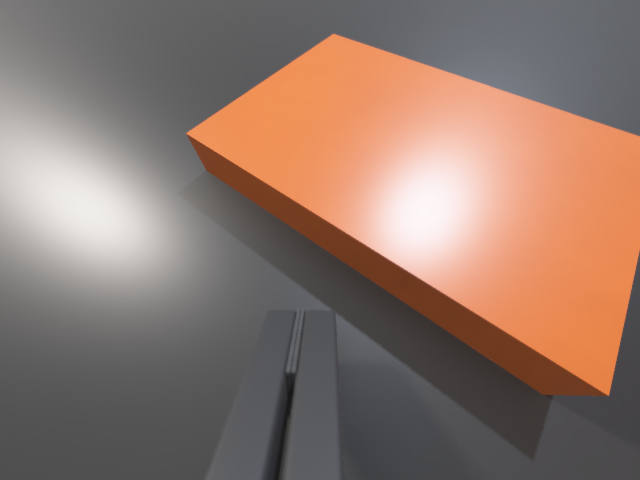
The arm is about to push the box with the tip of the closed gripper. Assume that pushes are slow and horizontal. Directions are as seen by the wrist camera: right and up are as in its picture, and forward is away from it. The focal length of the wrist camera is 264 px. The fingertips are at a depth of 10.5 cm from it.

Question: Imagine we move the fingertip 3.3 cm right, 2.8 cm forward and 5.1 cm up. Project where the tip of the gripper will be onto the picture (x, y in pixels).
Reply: [371, 206]

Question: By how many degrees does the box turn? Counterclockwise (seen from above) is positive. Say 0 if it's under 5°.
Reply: 0

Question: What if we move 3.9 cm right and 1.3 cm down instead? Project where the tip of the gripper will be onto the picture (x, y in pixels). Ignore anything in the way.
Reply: [399, 360]

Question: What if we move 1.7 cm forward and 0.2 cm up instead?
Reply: [304, 309]

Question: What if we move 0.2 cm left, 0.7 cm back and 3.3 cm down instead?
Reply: [295, 421]
